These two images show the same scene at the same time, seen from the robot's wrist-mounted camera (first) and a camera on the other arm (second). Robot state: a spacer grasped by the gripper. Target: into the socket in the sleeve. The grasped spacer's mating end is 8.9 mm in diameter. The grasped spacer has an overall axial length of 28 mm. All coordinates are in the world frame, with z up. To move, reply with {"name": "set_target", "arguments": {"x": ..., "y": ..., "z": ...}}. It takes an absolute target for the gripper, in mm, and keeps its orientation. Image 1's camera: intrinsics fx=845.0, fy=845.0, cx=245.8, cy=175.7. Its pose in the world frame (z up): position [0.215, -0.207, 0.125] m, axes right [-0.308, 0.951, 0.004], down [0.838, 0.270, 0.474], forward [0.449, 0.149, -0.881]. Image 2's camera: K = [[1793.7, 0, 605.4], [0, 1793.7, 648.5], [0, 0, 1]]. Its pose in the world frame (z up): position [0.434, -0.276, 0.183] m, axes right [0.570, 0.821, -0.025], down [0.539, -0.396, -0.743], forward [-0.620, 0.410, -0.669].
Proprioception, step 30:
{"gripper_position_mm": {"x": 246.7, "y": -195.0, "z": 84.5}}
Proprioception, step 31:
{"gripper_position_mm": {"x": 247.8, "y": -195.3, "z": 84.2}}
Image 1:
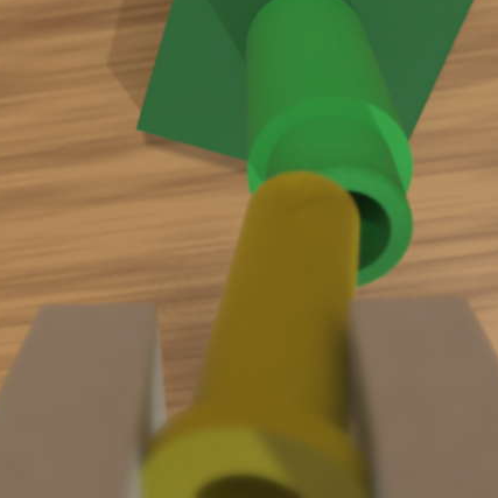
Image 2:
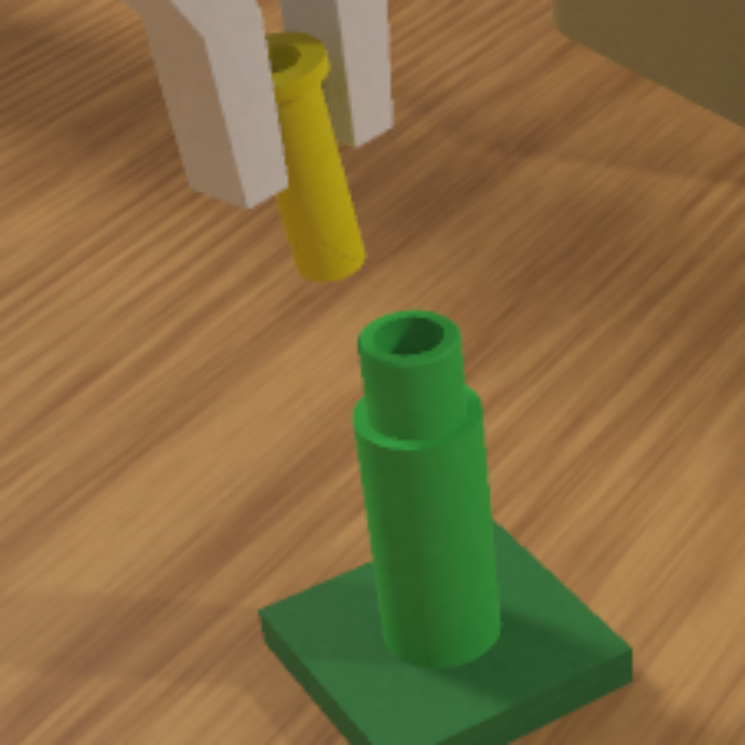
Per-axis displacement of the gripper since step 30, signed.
{"x": 1.1, "y": -0.3, "z": -0.3}
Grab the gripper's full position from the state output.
{"x": 247.8, "y": -195.3, "z": 84.2}
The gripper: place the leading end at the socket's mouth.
{"name": "set_target", "arguments": {"x": 253.7, "y": -188.5, "z": 73.6}}
